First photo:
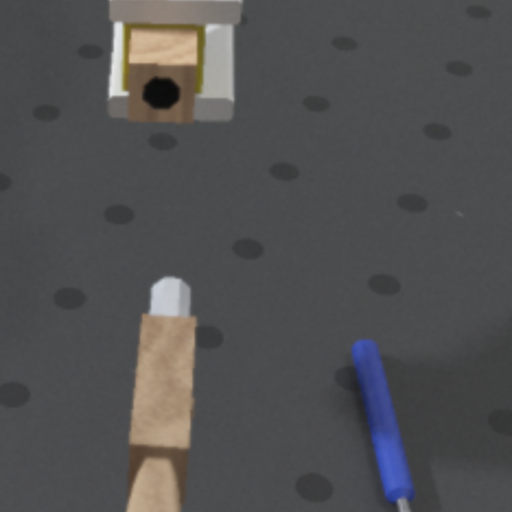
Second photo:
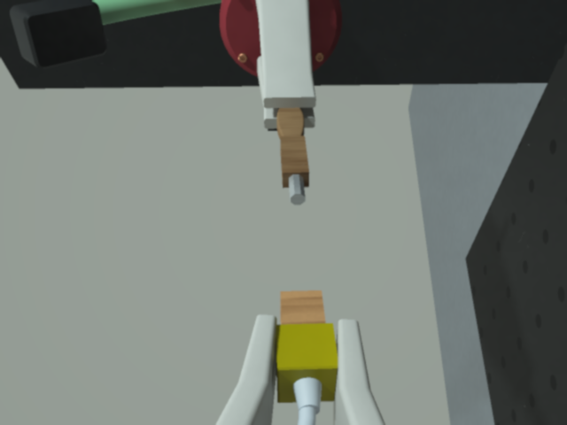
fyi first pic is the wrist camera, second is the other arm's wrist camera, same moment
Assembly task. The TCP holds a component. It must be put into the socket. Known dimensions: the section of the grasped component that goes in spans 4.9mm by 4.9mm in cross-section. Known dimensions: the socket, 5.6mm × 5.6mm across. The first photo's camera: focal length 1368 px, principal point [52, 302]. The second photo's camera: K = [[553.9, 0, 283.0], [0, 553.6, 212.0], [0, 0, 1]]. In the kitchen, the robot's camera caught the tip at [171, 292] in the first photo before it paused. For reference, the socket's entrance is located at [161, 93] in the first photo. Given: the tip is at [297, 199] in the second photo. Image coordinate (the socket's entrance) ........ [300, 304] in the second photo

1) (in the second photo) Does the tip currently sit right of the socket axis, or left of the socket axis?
Right
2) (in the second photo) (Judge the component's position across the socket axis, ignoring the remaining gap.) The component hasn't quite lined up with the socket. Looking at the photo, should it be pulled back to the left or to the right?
It should be pulled back to the left.
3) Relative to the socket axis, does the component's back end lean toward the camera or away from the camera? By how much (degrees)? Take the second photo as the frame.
Toward, 2°
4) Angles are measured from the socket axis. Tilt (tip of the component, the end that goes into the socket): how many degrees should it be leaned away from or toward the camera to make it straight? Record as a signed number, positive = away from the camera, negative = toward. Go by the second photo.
-2°
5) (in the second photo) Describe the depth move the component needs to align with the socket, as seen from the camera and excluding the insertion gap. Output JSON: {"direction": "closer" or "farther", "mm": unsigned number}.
{"direction": "closer", "mm": 2.7}
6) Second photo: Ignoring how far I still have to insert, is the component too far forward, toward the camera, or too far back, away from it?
It's too far back.
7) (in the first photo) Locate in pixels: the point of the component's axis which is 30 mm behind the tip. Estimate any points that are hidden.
[158, 455]
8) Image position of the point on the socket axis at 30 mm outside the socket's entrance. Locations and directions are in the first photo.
[156, 201]
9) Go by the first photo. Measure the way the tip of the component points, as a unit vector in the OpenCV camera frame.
[0.11, -0.62, 0.78]
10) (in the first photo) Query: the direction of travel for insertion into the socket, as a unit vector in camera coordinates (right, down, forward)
[0.09, -0.62, 0.78]
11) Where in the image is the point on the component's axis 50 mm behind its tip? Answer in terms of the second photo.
[290, 119]
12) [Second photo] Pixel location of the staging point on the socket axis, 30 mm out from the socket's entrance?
[294, 228]
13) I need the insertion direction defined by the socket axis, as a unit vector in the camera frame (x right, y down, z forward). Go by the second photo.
[0.04, 0.62, -0.78]
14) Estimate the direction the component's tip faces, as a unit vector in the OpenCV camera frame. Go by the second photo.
[0.04, 0.65, -0.76]
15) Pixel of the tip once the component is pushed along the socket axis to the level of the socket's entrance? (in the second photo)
[308, 311]
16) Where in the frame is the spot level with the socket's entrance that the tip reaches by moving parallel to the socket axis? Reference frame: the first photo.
[176, 105]
